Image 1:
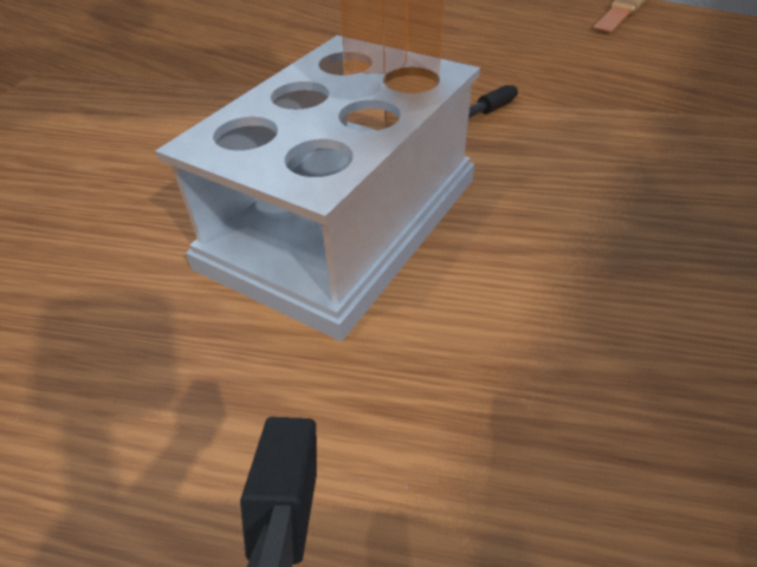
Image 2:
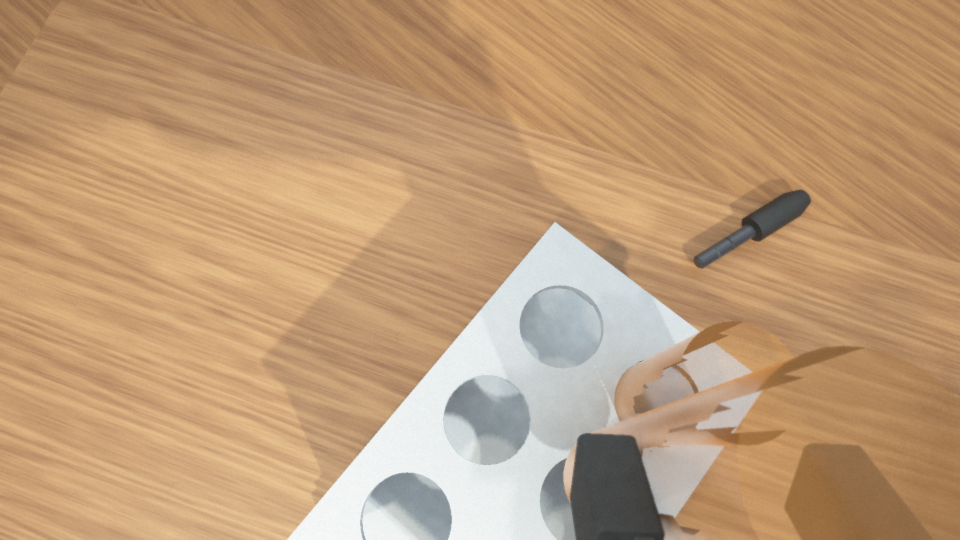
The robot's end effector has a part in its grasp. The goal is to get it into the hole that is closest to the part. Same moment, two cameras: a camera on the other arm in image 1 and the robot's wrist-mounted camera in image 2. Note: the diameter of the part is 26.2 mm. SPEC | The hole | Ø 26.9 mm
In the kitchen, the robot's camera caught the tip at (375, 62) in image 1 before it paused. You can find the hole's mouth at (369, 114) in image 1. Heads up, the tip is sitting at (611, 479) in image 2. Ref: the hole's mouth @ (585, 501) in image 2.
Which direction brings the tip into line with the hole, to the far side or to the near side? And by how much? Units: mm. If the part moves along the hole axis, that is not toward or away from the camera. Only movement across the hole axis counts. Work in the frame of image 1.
near side, 8 mm
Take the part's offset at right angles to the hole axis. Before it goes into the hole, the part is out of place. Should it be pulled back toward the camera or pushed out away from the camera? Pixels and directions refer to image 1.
Pulled back
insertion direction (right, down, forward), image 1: [0.03, 0.69, 0.72]
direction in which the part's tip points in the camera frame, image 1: [0.02, 0.73, 0.69]
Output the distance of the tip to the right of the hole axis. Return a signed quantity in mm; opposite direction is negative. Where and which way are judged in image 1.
+3
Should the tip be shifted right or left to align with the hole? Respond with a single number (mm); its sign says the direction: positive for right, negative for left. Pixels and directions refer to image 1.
-3
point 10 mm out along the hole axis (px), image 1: (368, 92)
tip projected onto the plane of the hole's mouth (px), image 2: (597, 476)
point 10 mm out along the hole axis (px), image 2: (591, 504)
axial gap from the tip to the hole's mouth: 19 mm
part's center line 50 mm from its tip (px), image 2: (669, 478)
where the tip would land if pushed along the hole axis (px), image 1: (376, 105)
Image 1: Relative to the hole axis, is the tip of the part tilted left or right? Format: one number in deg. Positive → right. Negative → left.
-1
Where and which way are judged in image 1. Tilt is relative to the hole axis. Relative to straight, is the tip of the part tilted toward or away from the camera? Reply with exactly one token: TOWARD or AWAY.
TOWARD
